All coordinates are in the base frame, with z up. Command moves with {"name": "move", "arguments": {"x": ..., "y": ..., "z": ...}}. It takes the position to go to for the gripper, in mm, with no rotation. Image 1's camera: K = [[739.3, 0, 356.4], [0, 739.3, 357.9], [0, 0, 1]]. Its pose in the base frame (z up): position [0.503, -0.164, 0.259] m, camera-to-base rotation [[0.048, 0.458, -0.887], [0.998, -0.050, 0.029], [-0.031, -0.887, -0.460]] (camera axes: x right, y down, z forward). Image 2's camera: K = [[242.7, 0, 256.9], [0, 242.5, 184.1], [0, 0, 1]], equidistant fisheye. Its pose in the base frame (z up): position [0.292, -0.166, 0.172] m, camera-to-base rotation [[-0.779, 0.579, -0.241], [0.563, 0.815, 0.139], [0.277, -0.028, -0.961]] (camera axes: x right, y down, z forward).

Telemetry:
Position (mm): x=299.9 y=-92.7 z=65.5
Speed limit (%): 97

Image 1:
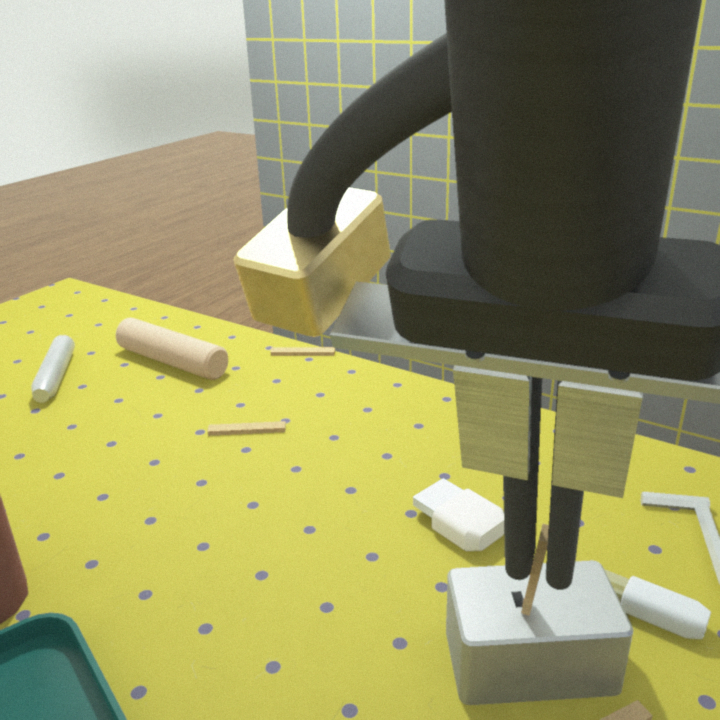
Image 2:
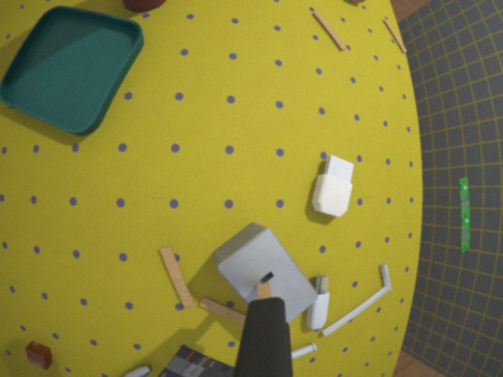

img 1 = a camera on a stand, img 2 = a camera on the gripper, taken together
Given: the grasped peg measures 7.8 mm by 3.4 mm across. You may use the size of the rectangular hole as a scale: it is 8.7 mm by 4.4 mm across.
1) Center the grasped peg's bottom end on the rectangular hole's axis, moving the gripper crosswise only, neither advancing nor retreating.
{"name": "move", "arguments": {"x": 294.9, "y": -94.8, "z": 65.5}}

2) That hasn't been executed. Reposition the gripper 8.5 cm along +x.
{"name": "move", "arguments": {"x": 384.9, "y": -92.7, "z": 65.5}}
